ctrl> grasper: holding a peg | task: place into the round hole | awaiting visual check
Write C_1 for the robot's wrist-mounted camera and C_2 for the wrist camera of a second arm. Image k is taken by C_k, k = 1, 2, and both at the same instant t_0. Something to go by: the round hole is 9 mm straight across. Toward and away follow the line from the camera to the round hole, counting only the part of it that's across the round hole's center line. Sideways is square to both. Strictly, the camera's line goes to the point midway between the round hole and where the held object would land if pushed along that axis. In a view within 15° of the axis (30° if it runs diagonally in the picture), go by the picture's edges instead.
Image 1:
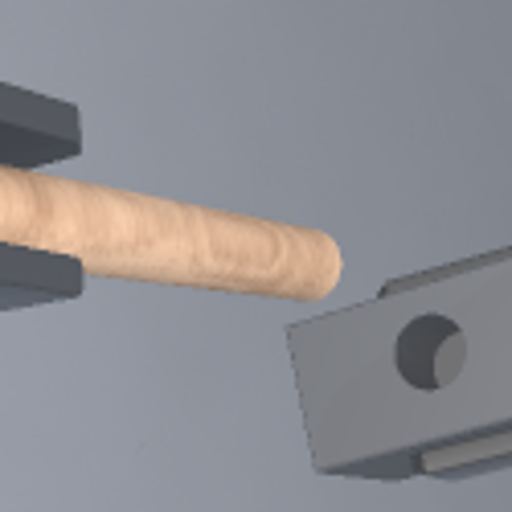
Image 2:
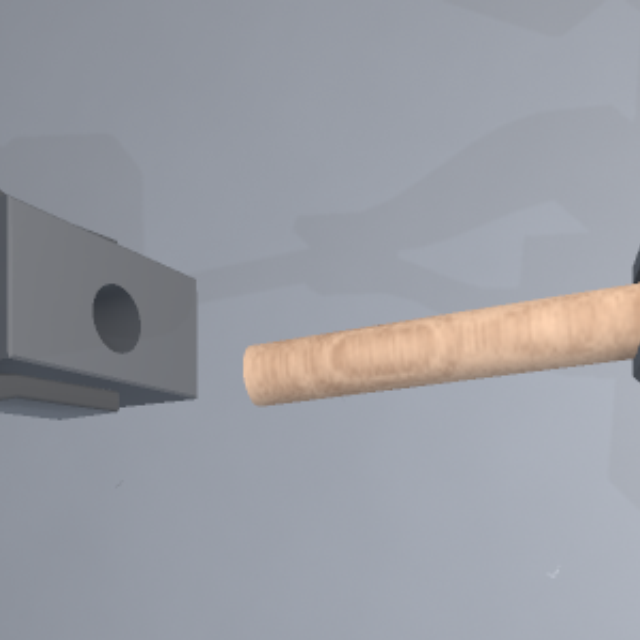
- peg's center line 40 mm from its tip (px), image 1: (43,222)
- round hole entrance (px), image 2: (117,319)
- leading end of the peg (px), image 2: (256,376)
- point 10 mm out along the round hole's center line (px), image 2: (178,307)
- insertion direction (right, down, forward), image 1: [0.35, 0.03, 0.94]
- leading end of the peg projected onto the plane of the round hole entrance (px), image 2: (144,389)
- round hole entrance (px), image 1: (430,352)
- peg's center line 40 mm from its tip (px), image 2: (601,326)
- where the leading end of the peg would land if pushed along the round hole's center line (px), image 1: (375,293)
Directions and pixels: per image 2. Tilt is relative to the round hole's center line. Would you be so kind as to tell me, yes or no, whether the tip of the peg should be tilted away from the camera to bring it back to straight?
Yes
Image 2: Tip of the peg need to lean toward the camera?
No
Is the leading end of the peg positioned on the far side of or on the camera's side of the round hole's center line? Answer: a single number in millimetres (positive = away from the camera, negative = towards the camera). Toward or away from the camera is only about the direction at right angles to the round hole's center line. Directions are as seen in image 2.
2.5
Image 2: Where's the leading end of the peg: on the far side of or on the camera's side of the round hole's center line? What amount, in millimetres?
far side, 2.5 mm
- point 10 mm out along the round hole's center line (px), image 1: (398,340)
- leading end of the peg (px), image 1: (310,265)
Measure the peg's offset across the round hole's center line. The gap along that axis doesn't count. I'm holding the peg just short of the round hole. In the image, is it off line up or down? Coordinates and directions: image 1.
up
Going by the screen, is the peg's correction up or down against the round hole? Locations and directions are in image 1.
The correction is down on the screen.
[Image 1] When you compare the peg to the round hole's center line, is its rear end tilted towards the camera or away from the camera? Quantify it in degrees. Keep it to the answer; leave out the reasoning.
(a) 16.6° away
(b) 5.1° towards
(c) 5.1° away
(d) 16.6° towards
c
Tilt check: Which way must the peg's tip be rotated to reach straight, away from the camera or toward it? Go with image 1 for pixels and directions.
The tip must be rotated 5.1° away from the camera.
